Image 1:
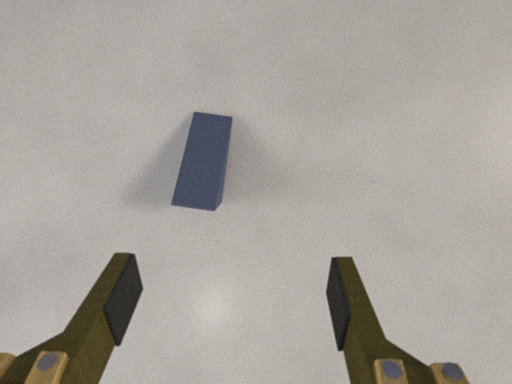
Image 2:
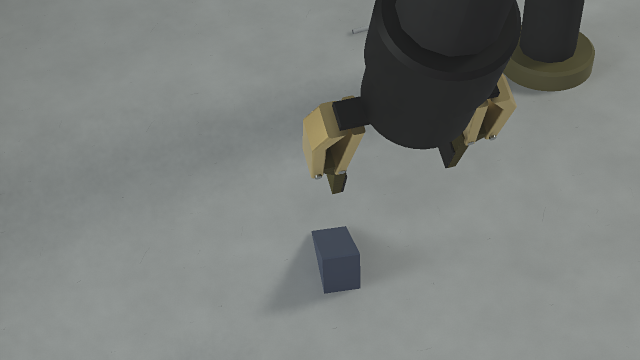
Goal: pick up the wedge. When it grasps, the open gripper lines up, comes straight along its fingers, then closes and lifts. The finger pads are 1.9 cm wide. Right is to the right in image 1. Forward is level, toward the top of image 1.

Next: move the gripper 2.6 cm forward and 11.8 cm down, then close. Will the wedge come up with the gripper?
No.

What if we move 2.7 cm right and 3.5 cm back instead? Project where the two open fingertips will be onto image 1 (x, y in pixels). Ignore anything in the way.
(212, 358) and (396, 362)

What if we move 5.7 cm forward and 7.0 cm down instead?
(180, 132) and (306, 133)

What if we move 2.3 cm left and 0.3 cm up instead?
(75, 273) and (267, 277)

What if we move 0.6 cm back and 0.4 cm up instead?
(136, 291) and (330, 295)
